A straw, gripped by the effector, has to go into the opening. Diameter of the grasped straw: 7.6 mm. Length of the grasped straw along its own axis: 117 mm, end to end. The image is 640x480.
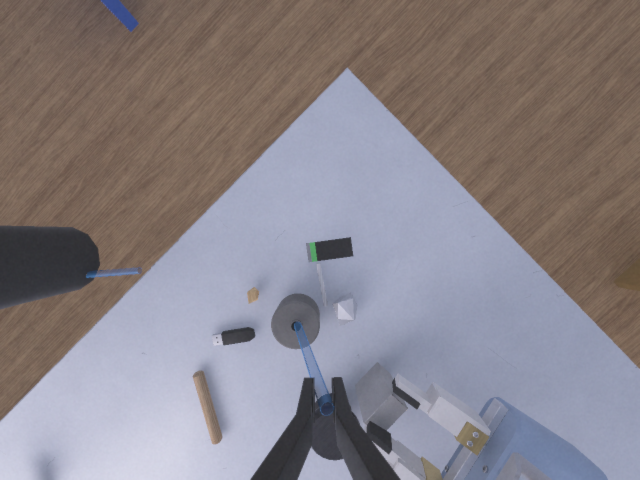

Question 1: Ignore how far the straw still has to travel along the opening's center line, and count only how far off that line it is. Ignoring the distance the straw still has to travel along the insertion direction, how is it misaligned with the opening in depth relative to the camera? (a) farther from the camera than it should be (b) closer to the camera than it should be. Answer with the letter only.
b

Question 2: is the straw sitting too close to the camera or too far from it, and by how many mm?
too close to the camera, 3 mm

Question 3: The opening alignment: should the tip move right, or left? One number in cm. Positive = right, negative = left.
-0.1

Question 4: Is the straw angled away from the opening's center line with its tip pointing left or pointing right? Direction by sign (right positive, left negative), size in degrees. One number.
-12

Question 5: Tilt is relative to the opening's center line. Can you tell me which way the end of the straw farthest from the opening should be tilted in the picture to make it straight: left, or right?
Left

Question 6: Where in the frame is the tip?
(297, 325)

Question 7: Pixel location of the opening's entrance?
(296, 326)

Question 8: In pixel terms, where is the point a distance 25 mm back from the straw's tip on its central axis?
(301, 335)

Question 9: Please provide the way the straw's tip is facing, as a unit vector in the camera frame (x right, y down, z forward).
[-0.19, -0.05, 0.98]

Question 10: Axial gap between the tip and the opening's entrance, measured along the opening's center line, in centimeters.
Hard to tell at this size: probably 0 to 2.3 cm. A closer look would help.

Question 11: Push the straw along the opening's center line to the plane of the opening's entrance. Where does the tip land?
(297, 323)
